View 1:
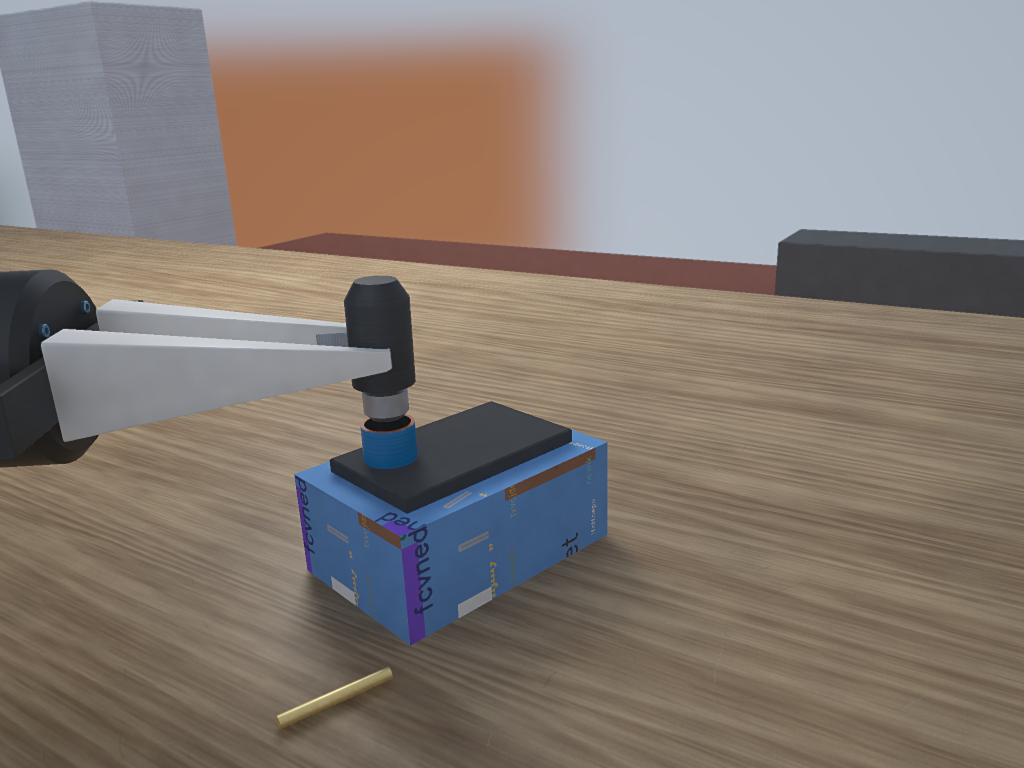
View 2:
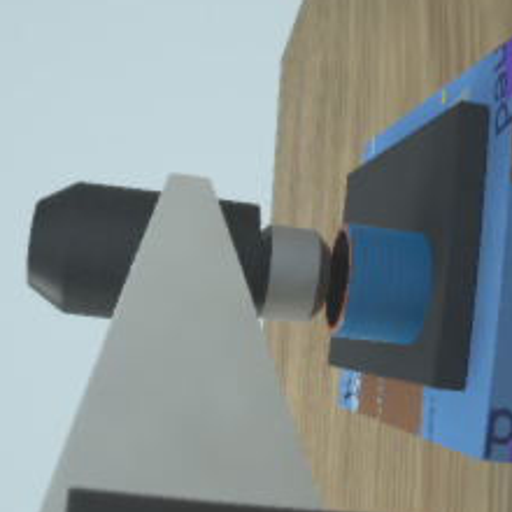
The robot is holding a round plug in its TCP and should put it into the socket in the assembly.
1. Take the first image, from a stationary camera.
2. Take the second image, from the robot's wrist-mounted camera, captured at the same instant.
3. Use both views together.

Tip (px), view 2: [323, 278]
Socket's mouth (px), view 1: [387, 422]
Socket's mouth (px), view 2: [337, 279]
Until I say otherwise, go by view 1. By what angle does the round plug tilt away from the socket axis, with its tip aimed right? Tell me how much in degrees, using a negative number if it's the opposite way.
0
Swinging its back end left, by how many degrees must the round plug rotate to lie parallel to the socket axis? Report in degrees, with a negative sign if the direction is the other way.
0
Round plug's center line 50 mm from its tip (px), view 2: [55, 245]
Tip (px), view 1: [387, 416]
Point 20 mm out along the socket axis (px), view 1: [383, 374]
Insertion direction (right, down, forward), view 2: [0.99, 0.11, 0.09]
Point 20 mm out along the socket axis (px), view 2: [231, 266]
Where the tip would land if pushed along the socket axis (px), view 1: [387, 422]
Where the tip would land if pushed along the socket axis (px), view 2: [336, 280]
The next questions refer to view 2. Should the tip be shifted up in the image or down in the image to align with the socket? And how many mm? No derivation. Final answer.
Up, 0.2 mm
